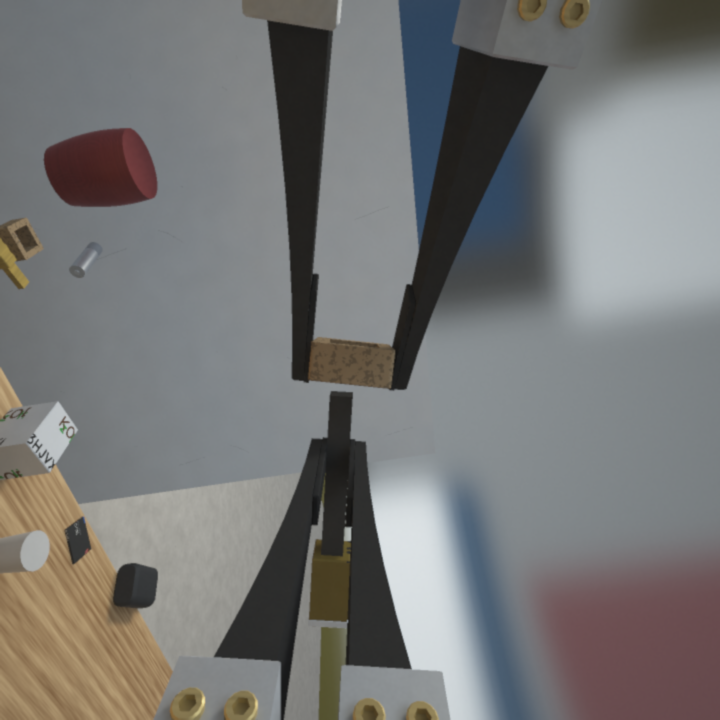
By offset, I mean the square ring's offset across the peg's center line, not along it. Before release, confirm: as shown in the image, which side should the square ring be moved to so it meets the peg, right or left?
Left
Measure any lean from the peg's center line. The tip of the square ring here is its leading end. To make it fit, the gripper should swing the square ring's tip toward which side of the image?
Right
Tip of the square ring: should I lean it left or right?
Right.
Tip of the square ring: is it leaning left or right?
Left.
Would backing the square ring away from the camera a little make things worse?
No
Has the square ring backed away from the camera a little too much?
No
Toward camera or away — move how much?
13.4 mm away from the camera.
